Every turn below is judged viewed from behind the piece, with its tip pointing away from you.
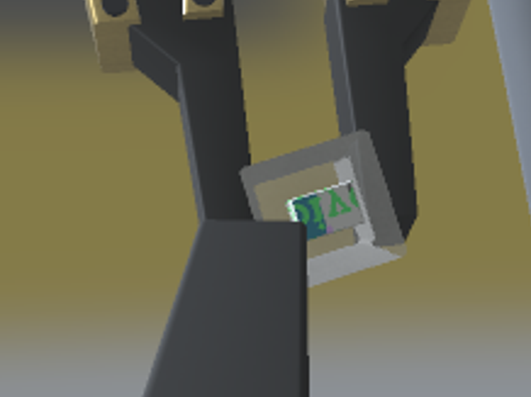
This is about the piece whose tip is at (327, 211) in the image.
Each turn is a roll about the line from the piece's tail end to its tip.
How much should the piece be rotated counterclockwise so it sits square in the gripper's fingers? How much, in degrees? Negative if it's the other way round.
12
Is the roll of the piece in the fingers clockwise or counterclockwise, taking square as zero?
Clockwise
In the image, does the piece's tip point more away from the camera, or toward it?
Toward
